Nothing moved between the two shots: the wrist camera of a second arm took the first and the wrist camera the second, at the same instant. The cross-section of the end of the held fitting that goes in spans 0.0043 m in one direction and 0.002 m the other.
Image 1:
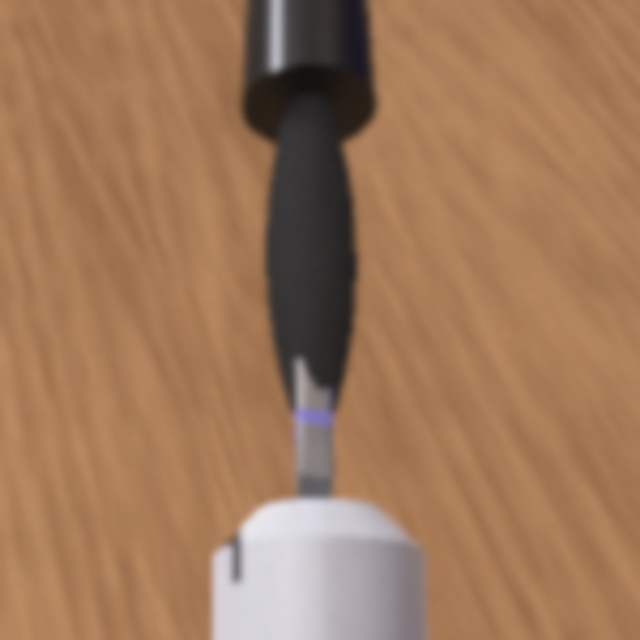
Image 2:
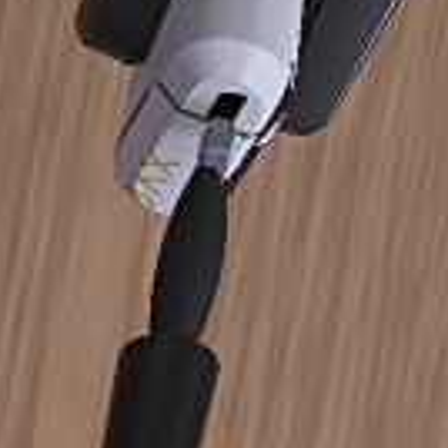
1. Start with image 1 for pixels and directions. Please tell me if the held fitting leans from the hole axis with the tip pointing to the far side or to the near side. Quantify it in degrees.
10 degrees to the near side
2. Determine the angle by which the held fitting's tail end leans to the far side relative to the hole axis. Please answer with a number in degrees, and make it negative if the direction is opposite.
10
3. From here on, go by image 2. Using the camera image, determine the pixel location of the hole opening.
(225, 109)
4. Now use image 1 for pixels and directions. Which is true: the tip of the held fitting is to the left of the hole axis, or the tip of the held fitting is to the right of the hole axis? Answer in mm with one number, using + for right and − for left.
0.0
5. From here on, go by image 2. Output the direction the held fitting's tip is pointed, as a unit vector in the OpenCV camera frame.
[0.19, -0.83, 0.53]
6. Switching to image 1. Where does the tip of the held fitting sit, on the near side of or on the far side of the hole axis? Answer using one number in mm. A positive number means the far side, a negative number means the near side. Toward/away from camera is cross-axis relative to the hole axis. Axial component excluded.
1.2
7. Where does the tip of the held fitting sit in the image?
(315, 488)
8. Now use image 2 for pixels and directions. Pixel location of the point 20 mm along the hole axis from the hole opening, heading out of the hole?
(200, 276)
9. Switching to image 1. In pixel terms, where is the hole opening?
(316, 511)
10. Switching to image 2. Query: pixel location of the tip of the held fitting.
(218, 130)
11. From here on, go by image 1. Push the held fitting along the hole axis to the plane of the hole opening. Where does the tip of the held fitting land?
(315, 516)
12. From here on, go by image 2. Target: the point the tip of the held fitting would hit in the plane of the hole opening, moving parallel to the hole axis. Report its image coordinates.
(219, 118)
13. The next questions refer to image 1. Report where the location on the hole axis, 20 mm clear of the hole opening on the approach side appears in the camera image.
(312, 165)
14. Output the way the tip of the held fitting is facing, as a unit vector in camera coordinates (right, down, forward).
[0.02, 0.91, -0.42]
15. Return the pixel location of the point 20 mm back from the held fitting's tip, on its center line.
(309, 171)
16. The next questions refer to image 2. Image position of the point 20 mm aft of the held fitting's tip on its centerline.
(177, 320)
